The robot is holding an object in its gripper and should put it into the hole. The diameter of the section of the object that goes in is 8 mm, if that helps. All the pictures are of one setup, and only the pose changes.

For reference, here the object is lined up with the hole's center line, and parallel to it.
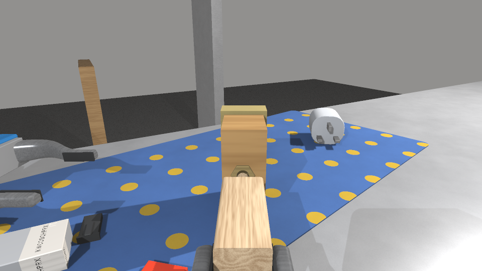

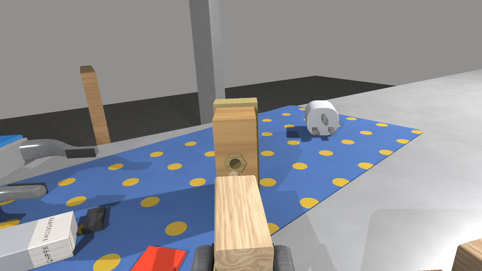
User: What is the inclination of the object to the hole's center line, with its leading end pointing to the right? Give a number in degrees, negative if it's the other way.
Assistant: -5
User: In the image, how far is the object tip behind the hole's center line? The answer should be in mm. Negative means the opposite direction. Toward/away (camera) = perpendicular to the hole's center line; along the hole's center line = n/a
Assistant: 2.2

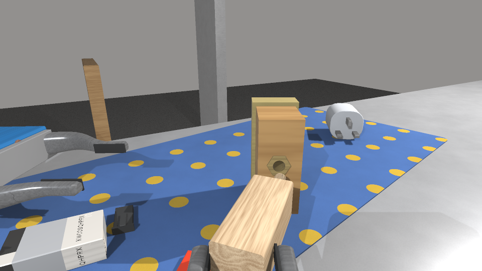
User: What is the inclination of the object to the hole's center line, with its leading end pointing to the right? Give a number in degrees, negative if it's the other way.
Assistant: 20
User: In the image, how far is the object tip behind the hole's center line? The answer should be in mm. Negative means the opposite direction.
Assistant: 4.4

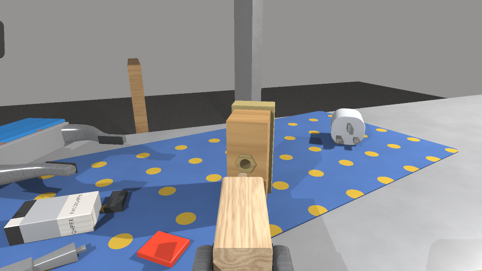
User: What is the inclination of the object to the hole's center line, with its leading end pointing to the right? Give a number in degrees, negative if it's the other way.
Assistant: -8
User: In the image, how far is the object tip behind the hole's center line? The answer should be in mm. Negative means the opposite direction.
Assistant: -0.8

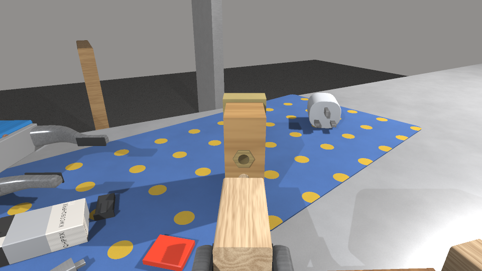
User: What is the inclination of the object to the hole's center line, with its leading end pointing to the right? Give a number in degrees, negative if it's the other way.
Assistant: 0
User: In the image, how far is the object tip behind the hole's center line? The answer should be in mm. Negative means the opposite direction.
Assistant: 2.7

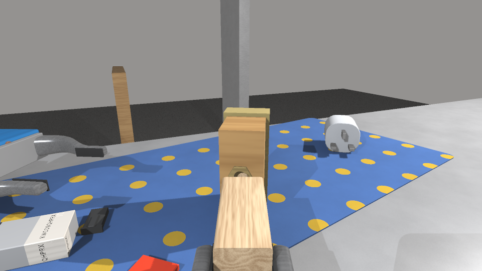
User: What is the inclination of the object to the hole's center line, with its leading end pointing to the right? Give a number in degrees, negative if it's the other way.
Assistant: -6
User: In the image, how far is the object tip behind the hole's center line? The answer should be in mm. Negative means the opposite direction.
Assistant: -0.9

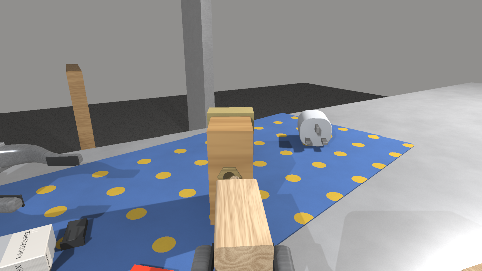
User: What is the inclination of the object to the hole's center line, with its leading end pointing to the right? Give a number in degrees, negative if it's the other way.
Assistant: -2
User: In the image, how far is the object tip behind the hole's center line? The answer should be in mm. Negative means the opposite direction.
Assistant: 1.1

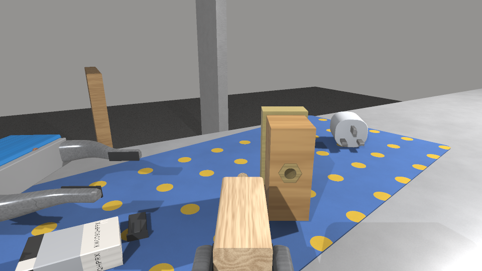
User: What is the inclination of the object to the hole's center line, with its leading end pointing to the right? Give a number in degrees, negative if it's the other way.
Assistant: 0
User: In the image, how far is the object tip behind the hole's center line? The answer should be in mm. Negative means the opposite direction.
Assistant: -7.0
